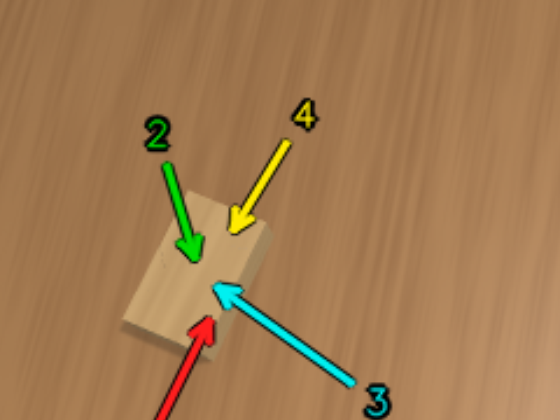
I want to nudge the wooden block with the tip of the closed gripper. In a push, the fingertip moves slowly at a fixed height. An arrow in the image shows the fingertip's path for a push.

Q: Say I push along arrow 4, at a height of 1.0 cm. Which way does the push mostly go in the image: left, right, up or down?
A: down

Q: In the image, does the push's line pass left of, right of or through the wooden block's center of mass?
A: Through it

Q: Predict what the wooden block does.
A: It slides along with almost no turn.
